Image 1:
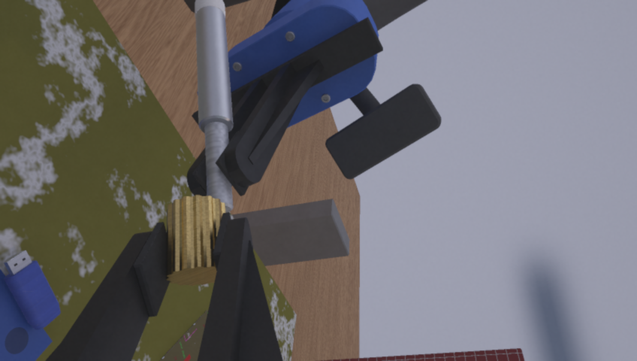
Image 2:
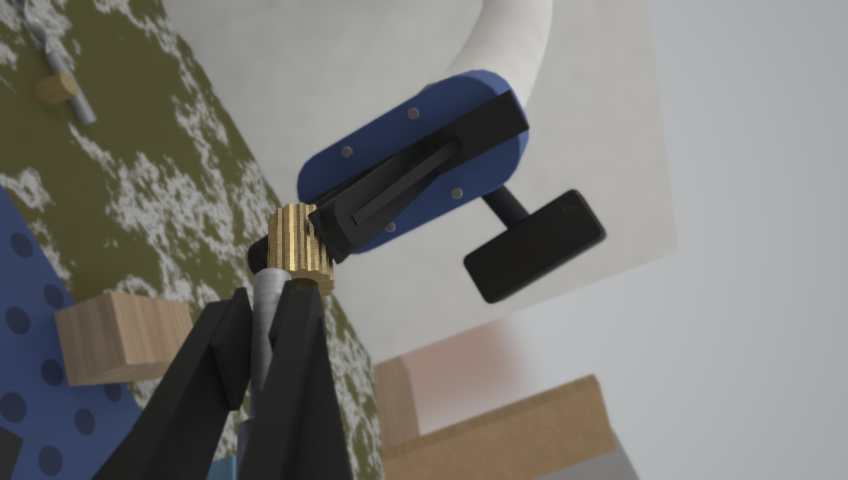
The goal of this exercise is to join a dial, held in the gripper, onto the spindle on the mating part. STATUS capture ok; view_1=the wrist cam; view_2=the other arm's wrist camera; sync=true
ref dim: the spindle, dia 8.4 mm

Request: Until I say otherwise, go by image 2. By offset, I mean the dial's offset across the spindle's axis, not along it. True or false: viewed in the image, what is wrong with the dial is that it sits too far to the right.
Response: True
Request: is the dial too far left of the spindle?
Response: no
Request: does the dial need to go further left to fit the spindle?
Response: yes
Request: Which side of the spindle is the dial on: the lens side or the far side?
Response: the far side
